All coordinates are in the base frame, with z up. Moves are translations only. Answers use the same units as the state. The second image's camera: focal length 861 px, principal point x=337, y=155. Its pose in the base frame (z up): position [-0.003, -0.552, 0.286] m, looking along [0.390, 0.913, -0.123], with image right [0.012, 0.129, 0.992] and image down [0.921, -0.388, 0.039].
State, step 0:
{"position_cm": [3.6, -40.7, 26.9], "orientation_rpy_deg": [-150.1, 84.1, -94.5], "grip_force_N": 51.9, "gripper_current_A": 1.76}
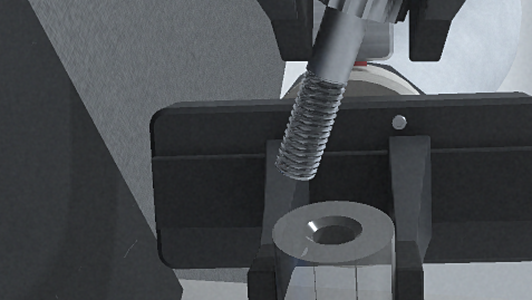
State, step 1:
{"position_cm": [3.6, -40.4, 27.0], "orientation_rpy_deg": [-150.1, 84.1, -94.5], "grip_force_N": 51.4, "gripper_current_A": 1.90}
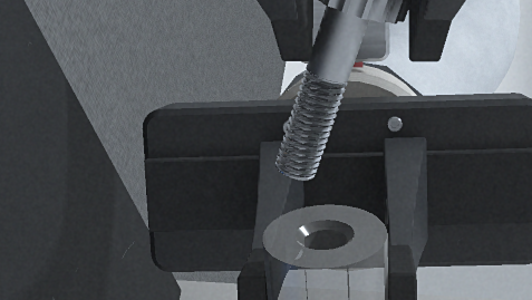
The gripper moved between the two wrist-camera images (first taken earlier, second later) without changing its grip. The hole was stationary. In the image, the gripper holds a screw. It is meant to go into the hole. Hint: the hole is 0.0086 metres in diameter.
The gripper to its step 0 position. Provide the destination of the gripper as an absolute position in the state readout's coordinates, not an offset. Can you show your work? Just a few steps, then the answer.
Now at [3.6, -40.4, 27.0]
Move by [0.0, -0.3, -0.1]
x: 3.6 + 0.0 = 3.6
y: -40.4 - 0.3 = -40.7
z: 27.0 - 0.1 = 26.9
So: [3.6, -40.7, 26.9]
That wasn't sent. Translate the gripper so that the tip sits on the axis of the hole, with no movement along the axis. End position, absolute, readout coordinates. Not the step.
[3.6, -40.3, 27.5]
